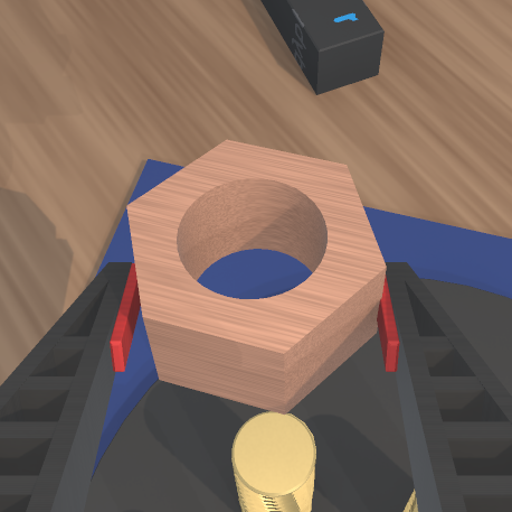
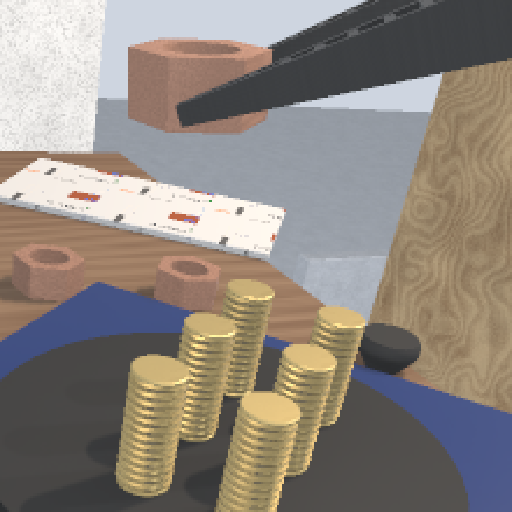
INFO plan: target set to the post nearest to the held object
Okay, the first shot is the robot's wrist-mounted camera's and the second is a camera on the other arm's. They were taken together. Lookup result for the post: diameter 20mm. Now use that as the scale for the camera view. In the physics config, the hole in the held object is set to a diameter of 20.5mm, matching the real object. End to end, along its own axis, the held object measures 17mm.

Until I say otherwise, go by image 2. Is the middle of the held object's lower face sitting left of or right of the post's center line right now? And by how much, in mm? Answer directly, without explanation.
Left, 0.3 mm

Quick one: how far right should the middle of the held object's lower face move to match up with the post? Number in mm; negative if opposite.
0.3

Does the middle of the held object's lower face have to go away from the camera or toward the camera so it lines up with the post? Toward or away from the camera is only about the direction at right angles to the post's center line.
Away

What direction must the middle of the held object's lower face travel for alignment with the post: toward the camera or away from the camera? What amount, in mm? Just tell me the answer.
Away, 1.8 mm

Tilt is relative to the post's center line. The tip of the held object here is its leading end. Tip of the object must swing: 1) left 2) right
1
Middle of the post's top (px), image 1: (273, 451)
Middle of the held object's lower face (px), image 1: (256, 303)
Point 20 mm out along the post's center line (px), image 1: (272, 423)
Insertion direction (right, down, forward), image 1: [0.01, 0.57, 0.82]
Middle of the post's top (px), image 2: (160, 368)
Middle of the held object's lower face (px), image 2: (197, 119)
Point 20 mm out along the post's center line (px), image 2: (169, 310)
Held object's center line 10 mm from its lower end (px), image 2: (199, 78)
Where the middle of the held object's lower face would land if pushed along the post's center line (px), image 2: (159, 370)
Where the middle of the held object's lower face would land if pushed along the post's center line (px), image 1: (266, 451)
